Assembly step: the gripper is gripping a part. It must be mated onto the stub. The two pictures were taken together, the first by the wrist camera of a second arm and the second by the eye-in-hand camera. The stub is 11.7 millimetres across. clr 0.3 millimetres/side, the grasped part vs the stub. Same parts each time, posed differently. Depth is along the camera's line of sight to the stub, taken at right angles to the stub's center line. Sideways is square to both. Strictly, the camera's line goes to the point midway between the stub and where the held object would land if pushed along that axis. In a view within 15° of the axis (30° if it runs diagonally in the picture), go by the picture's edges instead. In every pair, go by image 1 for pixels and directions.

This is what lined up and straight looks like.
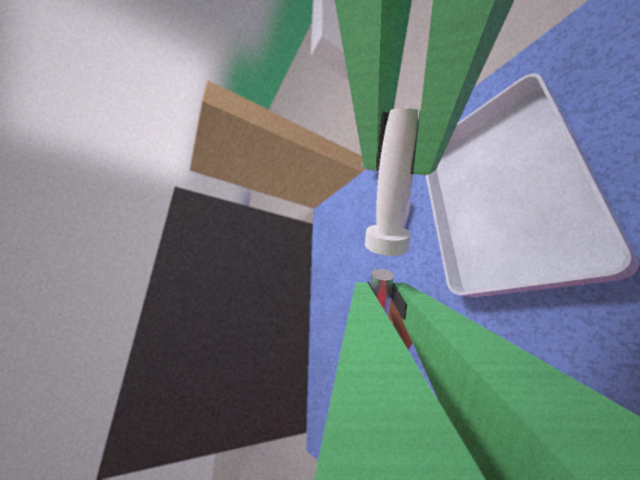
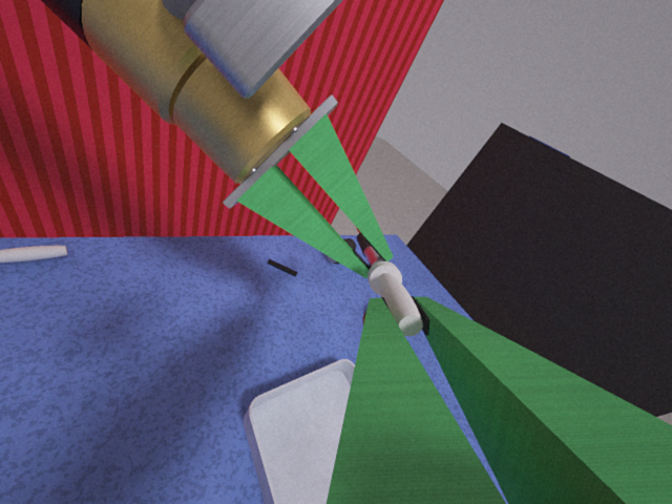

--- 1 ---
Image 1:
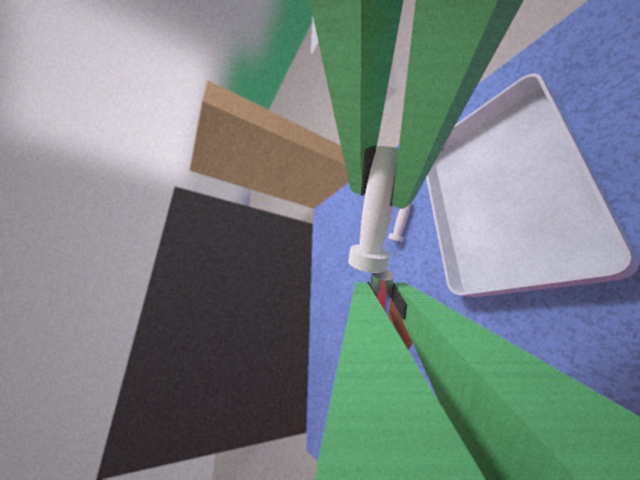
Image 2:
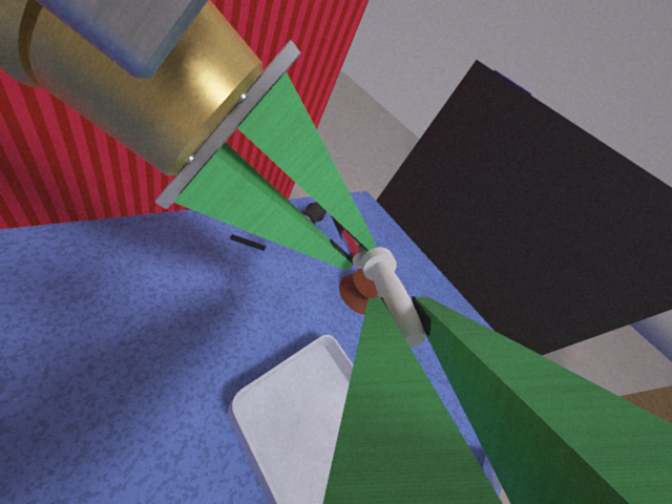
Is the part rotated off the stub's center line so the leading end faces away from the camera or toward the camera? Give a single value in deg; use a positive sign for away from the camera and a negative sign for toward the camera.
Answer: -7
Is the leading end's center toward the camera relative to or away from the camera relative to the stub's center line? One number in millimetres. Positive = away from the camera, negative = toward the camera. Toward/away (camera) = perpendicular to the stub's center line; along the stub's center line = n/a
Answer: +4.4
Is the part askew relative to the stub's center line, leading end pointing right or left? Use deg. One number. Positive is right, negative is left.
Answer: -4
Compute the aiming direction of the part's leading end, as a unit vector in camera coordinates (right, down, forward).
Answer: [-0.11, 0.95, 0.30]

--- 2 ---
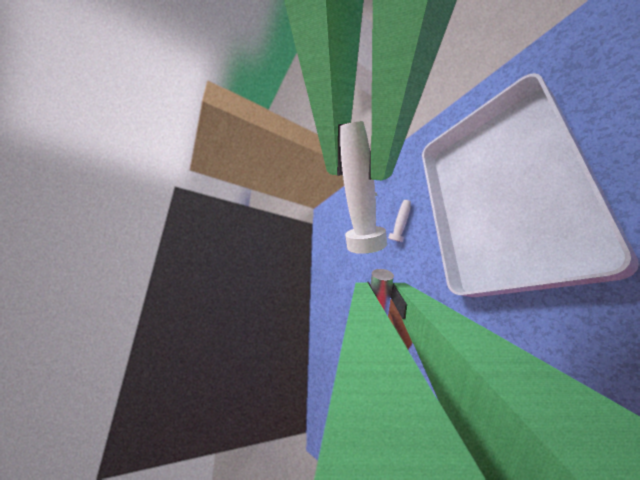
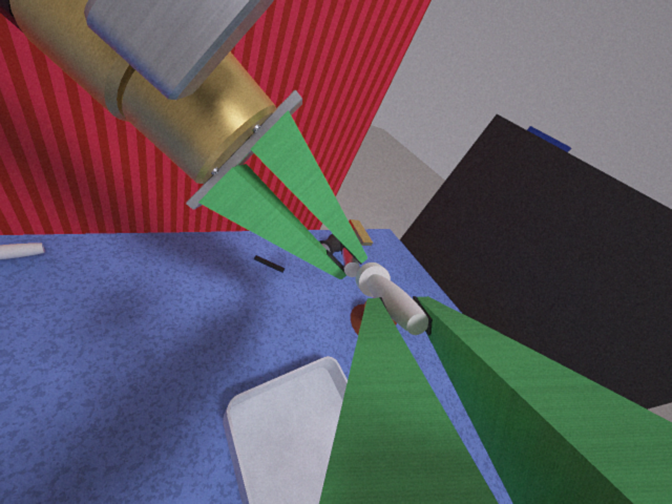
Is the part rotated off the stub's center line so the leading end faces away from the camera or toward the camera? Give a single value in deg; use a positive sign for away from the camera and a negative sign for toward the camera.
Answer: -3
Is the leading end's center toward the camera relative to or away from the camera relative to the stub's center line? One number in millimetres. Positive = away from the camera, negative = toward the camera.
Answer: +5.4
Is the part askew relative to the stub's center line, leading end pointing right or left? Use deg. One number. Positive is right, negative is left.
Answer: +12
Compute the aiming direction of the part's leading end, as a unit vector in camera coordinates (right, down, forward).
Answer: [0.17, 0.94, 0.30]

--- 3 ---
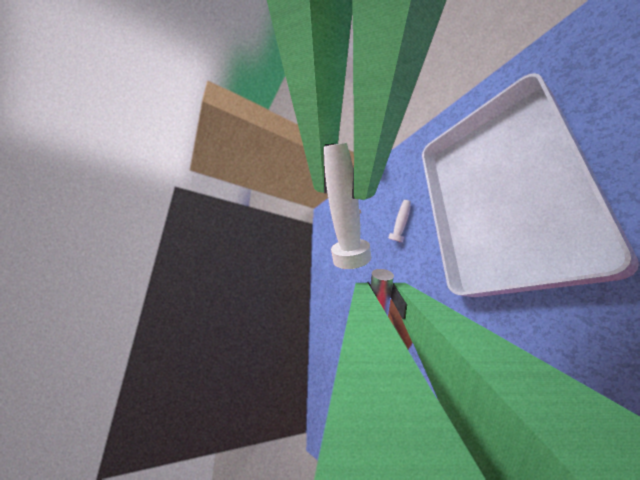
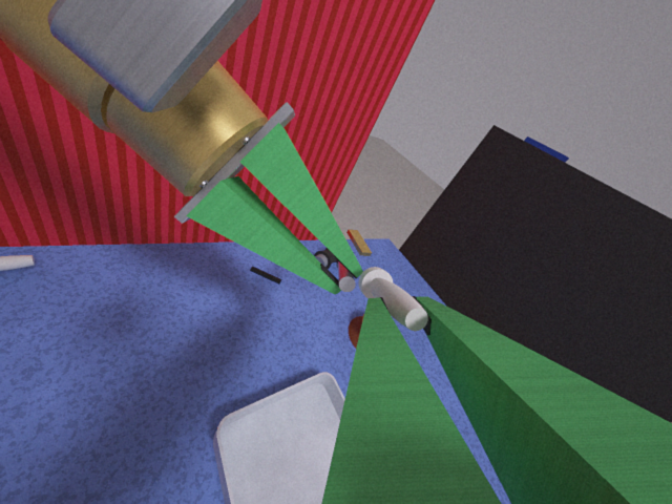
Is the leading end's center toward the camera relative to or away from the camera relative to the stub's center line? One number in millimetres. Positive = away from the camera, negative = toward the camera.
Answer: +5.5
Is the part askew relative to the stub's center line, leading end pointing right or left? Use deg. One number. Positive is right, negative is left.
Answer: +11
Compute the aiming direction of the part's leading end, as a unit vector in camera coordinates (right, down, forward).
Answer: [0.18, 0.91, 0.38]

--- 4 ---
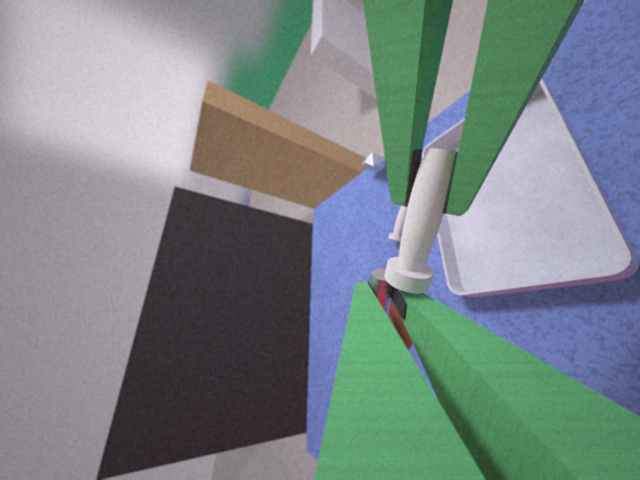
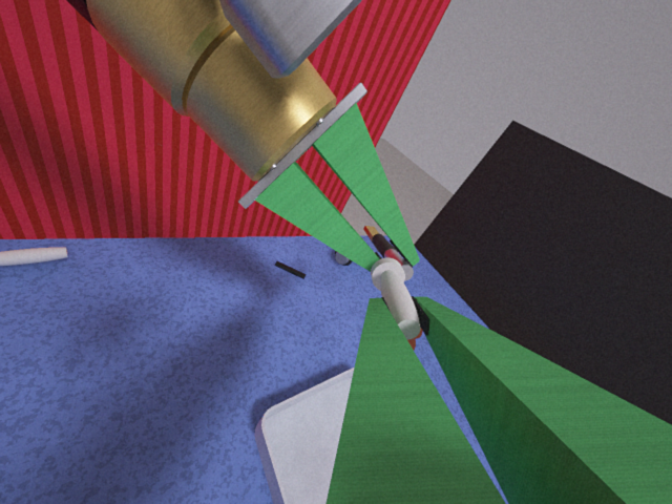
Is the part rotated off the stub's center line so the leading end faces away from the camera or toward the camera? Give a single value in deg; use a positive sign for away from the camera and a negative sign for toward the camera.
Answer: -3
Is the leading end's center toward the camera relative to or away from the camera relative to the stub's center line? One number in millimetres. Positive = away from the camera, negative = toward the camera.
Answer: -5.9
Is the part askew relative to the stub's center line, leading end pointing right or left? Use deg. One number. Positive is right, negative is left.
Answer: -4
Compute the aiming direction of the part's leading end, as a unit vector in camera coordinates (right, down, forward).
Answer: [-0.09, 0.92, 0.37]
